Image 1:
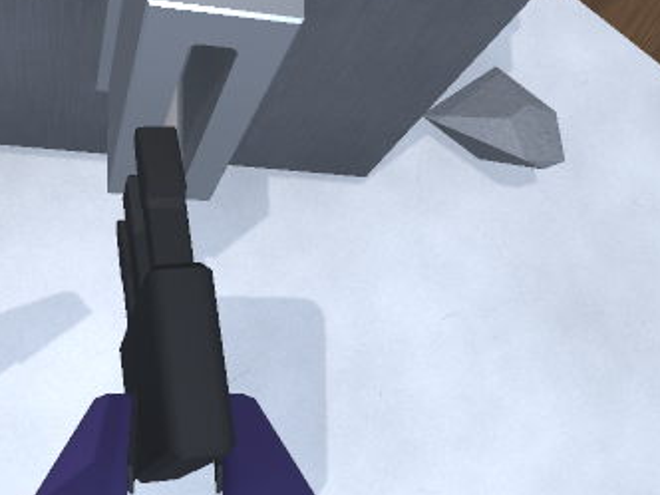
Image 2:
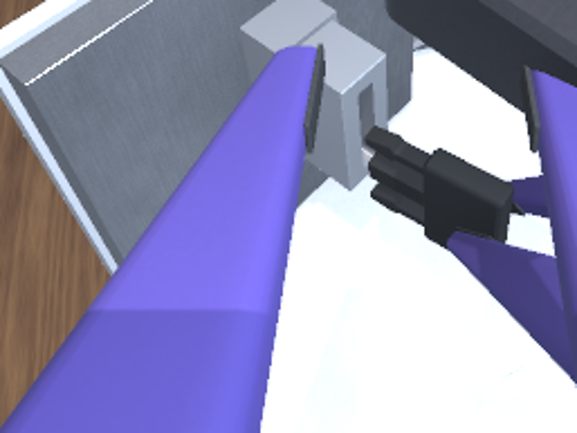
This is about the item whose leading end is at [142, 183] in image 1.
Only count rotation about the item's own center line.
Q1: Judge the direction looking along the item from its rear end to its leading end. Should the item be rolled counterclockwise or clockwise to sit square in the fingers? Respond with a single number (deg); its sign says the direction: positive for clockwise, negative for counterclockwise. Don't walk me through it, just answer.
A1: -9.2

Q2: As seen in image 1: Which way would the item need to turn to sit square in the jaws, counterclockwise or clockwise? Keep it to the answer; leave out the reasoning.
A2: counterclockwise

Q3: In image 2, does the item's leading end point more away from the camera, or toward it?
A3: away

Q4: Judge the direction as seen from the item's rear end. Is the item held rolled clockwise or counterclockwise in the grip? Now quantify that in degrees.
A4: clockwise, 9.2°
